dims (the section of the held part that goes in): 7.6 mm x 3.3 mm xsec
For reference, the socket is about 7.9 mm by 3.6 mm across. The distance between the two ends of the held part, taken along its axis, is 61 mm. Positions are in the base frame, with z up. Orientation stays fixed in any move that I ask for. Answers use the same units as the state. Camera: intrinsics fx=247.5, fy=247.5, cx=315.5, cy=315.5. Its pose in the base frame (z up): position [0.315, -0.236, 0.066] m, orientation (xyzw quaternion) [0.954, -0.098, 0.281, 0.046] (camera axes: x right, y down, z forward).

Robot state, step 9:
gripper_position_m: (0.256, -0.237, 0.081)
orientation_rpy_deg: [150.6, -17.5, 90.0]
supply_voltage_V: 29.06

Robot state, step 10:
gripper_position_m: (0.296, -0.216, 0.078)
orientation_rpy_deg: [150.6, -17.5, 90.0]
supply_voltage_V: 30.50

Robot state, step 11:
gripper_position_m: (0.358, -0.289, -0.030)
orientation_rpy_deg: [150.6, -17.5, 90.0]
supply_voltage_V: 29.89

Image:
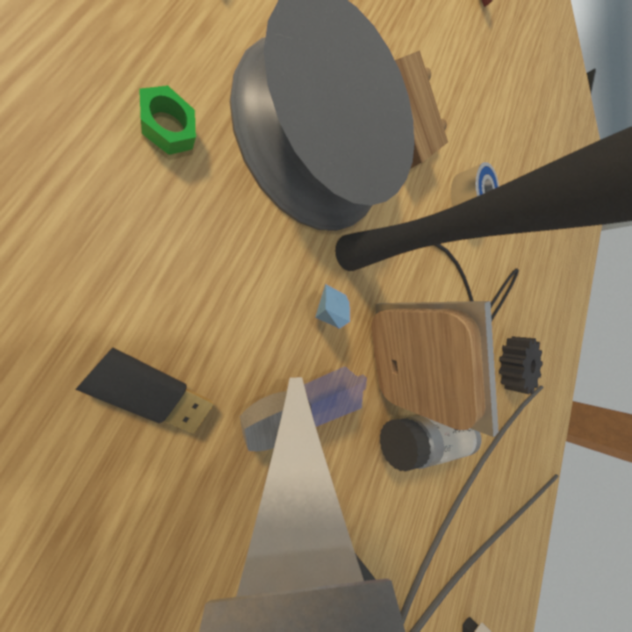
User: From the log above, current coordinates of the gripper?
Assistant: (0.358, -0.289, -0.030)

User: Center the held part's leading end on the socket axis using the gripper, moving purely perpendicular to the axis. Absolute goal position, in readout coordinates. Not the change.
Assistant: (0.358, -0.289, -0.030)

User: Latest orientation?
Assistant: [150.6, -17.5, 90.0]

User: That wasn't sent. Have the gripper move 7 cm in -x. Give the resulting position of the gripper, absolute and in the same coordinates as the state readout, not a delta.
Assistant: (0.288, -0.289, -0.030)
